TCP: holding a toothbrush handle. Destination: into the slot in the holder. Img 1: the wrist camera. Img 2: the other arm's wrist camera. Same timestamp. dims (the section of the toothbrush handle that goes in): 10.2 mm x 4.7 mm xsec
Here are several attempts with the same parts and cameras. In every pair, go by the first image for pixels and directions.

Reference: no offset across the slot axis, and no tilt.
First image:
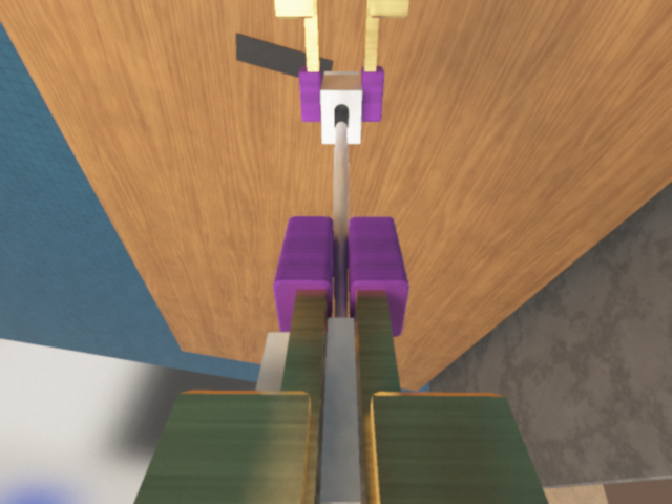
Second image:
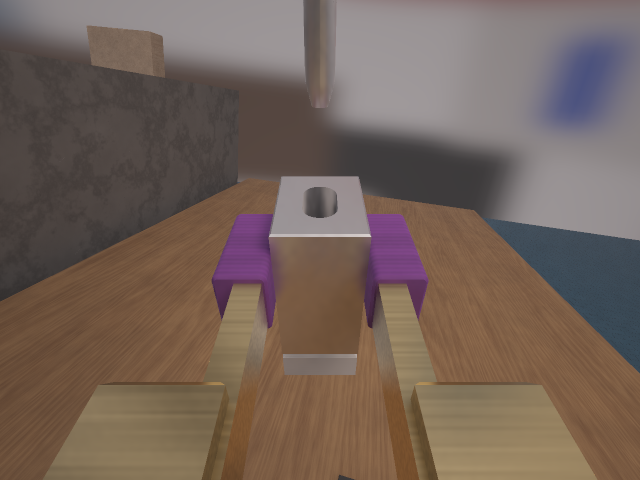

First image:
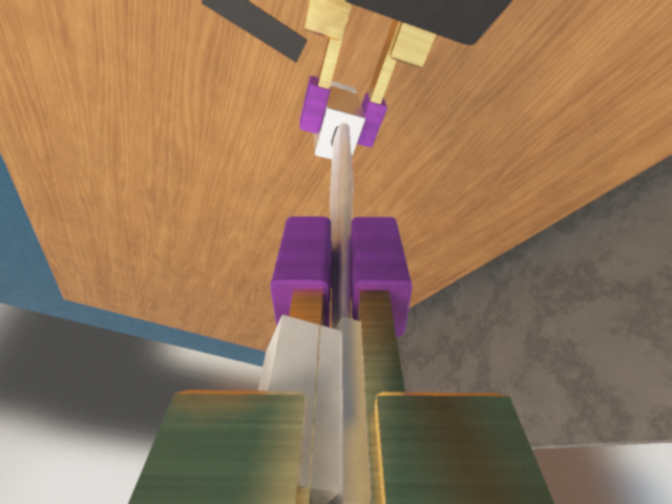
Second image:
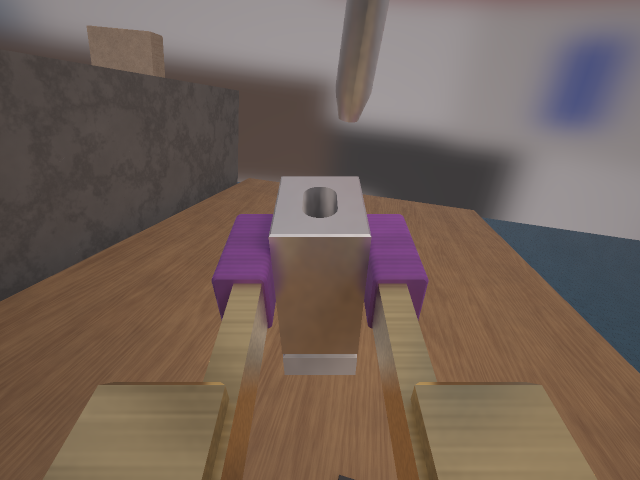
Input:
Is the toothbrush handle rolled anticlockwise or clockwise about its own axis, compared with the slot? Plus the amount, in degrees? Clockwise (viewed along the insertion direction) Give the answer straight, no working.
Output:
clockwise, 5 degrees

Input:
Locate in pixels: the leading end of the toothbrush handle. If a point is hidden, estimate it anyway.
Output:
(341,131)
